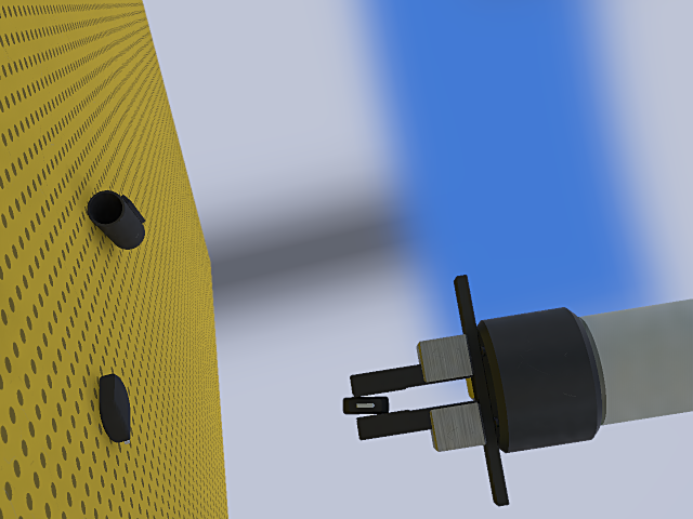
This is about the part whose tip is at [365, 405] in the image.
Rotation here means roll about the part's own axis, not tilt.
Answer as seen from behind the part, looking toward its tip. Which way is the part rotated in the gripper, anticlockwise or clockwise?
Anticlockwise
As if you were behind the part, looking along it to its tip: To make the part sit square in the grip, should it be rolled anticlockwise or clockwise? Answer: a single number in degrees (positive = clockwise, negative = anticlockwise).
7.6
